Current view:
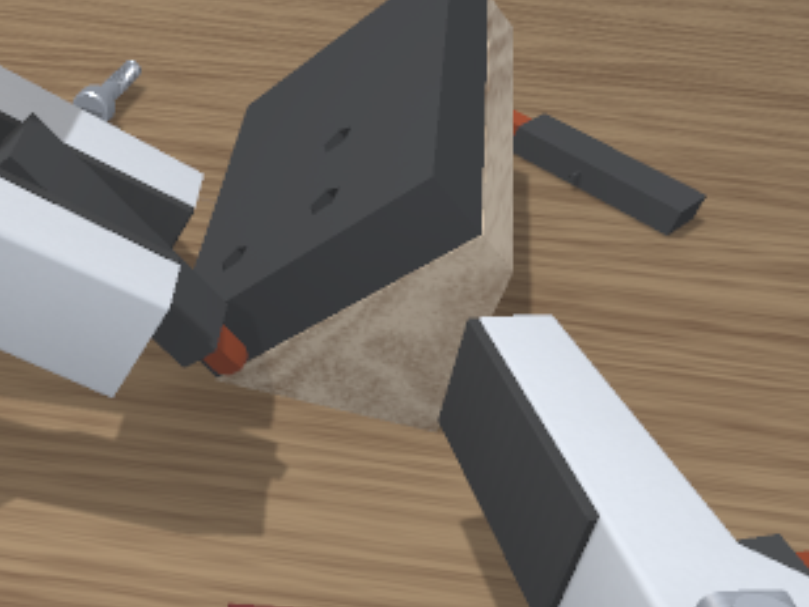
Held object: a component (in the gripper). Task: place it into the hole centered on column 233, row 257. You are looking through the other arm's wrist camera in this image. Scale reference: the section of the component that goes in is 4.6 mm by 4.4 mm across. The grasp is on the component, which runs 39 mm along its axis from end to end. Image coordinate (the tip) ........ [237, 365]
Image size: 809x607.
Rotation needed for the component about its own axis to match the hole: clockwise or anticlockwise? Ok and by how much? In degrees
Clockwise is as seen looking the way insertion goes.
Can't tell exactly from this view: somewhere between 21 degrees clockwise and 12 degrees anticlockwise. I'd look again from closer, or from another side.
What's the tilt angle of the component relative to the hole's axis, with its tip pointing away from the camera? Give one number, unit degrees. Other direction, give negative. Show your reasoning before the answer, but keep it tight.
If it were straight, the component would be seen about 65° from end-on
It's seen about 64° from end-on
Its rear end leans 65 - 64 = 1° nearer to the camera, so its tip points further from the camera
So: 1
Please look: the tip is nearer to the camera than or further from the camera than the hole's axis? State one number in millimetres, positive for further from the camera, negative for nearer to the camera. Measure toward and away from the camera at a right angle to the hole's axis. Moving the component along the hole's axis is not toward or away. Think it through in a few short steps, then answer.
Tip at [237, 365], hole at [233, 257]
Gap along the axis ≈ 0.2 mm
Pushed straight in, it lands at [238, 366]
Its miss has a component of 81.0 px nearer to the camera
Scale that way ≈ 2.84 px/mm
Offset = 81.0 / 2.84 = 28.5 mm
So: -28.5
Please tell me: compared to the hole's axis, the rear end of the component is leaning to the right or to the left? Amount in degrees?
1 degree left
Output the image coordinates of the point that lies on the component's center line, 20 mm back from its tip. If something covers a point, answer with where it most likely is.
[125, 258]
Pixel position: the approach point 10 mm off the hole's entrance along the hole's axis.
[188, 210]
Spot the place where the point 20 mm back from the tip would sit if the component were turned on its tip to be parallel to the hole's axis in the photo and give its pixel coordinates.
[126, 255]
